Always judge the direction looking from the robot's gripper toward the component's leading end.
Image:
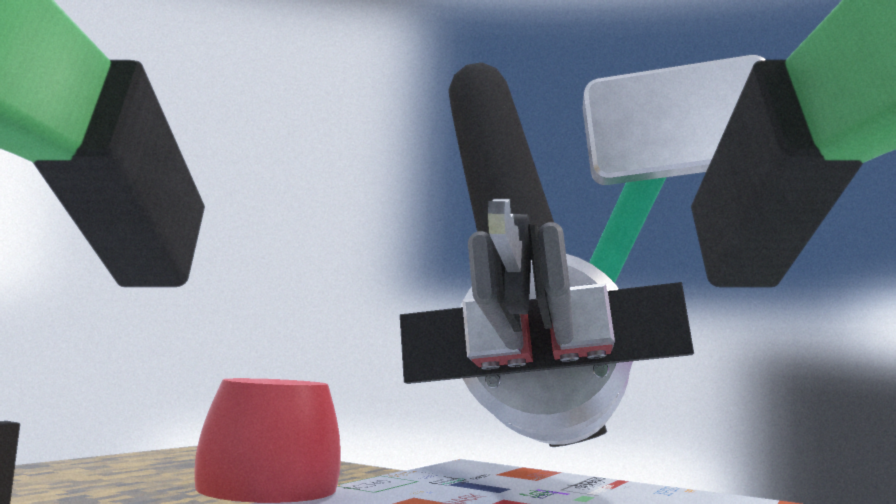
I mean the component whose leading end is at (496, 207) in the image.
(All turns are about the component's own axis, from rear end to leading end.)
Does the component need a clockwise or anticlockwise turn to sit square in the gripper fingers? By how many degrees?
9.1 degrees clockwise
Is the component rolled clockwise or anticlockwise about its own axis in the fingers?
Anticlockwise
